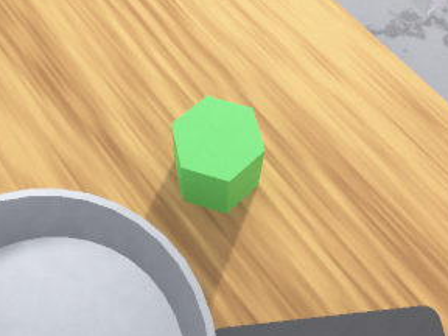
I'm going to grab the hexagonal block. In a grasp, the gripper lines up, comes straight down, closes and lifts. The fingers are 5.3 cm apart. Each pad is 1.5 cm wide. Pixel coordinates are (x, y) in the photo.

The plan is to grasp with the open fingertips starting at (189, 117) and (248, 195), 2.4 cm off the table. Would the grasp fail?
No.
